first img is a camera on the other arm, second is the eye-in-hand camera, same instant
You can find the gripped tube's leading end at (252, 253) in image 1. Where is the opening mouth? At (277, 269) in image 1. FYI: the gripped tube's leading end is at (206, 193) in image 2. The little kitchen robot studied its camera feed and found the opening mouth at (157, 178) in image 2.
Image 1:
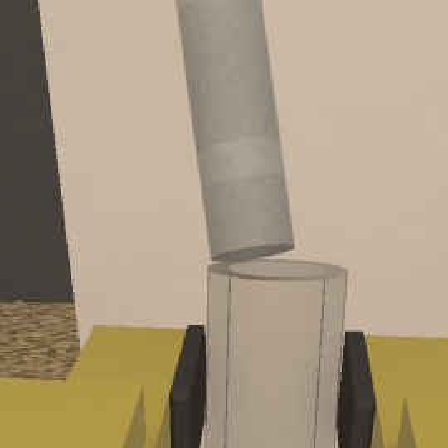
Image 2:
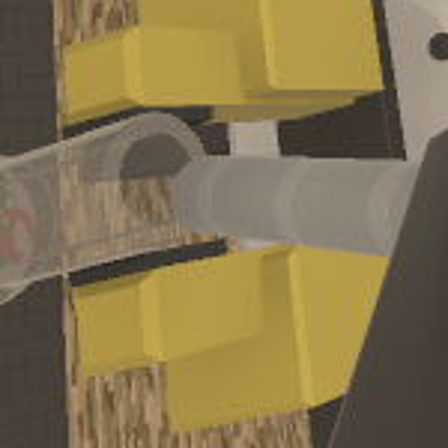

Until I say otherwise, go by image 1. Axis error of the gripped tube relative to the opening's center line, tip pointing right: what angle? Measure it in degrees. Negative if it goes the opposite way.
+10

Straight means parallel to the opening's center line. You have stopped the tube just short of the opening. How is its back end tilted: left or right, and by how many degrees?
Left, 10°

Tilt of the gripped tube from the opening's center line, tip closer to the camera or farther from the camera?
Closer

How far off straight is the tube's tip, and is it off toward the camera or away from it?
16°, toward the camera

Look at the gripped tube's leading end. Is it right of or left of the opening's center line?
Left

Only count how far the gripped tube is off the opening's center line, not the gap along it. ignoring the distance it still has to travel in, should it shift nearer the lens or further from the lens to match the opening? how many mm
further from the lens, 5.2 mm

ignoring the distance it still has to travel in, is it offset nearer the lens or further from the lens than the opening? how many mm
nearer the lens, 5.2 mm
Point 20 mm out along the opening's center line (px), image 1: (285, 89)
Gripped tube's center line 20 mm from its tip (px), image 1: (228, 74)
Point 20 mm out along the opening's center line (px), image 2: (267, 146)
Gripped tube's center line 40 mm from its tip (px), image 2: (372, 206)
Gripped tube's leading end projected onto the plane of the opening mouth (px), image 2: (193, 196)
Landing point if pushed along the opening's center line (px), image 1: (251, 275)

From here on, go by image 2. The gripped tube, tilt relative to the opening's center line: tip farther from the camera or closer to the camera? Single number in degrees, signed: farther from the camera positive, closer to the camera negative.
+17

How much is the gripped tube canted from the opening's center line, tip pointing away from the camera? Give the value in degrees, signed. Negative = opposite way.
+17
